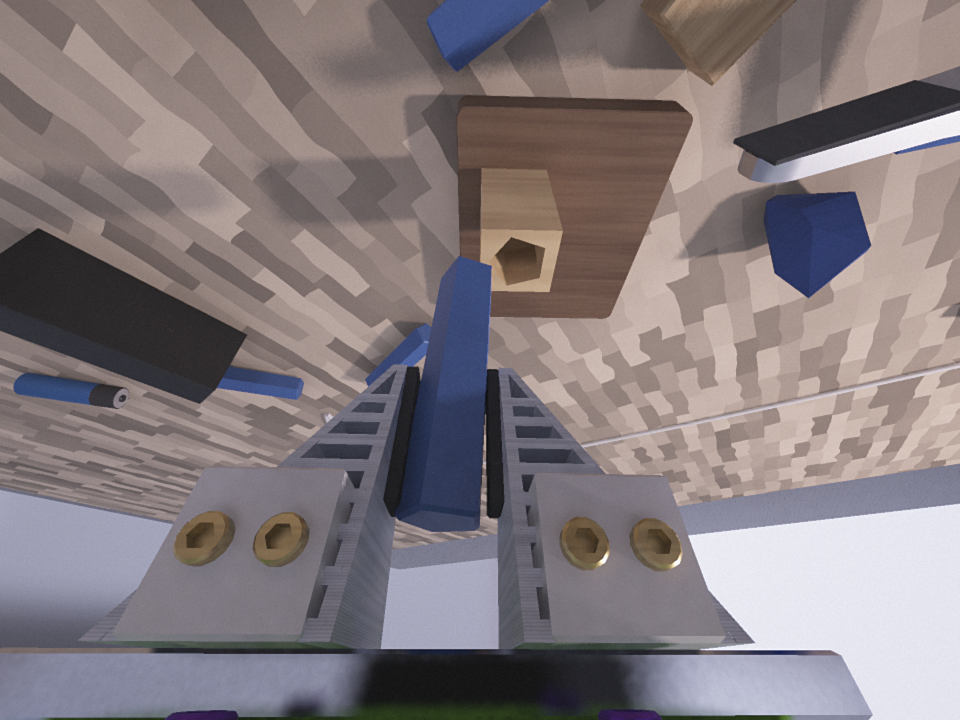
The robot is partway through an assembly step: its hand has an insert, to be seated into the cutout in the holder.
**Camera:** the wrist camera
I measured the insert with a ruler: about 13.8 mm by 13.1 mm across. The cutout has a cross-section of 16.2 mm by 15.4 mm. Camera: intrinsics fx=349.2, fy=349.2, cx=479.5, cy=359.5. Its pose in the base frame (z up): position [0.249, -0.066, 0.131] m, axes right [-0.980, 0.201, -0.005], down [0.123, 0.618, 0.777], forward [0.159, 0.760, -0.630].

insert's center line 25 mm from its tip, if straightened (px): [466, 350]
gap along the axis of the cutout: 9 mm
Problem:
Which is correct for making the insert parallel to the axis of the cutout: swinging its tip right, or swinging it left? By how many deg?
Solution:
3° left
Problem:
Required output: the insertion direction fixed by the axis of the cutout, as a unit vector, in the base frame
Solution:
[0.00, 0.00, -1.00]
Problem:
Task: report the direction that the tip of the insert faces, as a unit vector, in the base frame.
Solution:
[-0.05, 0.01, -1.00]
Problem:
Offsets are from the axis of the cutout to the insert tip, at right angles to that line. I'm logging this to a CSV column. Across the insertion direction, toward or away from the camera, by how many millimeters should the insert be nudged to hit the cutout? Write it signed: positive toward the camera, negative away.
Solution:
-3
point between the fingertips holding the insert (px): [453, 377]
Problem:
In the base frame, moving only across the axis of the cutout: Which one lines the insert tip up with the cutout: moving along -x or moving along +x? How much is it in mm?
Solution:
13 mm -x
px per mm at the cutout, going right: 3.6
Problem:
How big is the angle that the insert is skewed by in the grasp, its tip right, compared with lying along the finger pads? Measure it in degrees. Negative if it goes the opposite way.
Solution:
3
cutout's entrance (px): [518, 263]
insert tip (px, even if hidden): [469, 277]
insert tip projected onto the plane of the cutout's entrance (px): [469, 256]
